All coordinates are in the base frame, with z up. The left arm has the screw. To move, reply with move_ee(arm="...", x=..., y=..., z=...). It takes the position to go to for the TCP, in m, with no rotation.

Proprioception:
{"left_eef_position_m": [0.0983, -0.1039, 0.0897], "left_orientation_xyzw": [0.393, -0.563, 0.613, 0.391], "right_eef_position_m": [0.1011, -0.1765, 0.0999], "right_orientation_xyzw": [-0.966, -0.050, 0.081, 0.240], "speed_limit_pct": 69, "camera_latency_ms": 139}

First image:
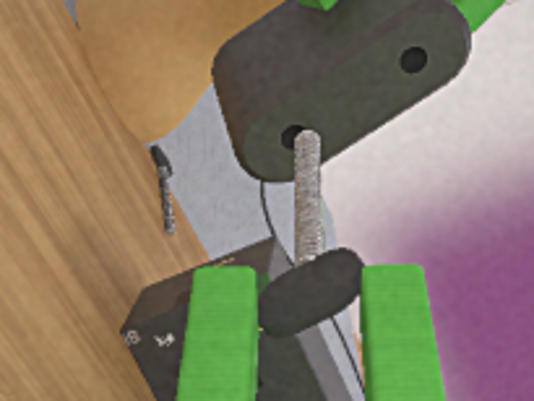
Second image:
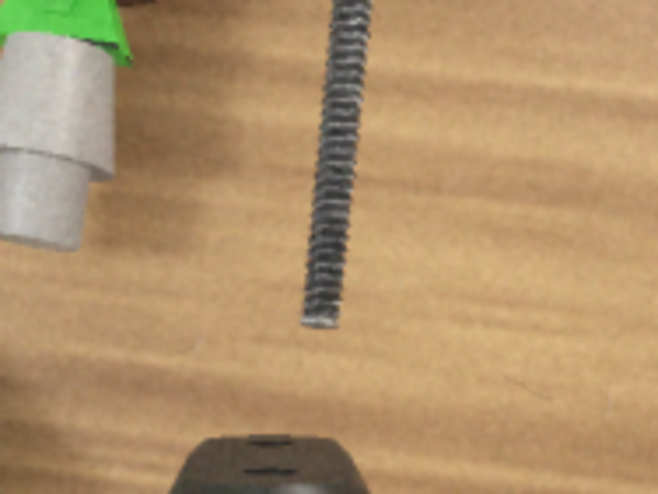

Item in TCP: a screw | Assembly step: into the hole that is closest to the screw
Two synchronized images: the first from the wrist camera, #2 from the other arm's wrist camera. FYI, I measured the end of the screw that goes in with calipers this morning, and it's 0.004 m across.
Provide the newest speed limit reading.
69%
